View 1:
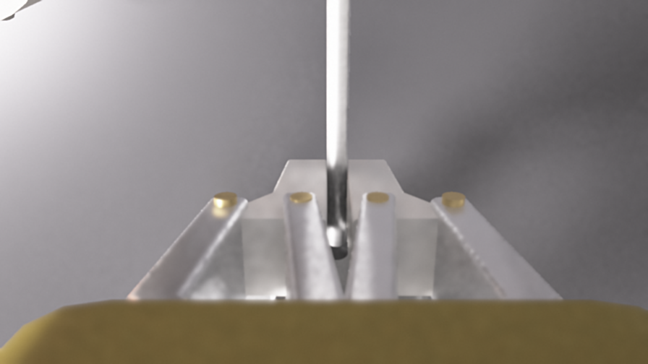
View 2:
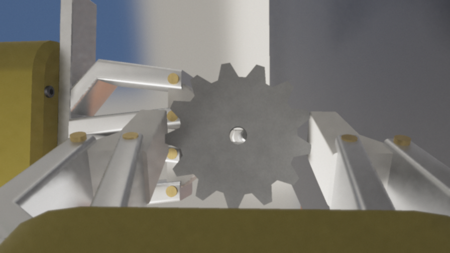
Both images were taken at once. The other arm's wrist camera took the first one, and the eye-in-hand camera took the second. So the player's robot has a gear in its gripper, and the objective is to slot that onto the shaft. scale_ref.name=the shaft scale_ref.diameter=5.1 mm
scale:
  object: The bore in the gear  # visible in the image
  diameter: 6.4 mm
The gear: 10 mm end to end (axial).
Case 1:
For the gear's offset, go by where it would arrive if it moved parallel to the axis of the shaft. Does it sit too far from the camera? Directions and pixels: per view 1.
No.
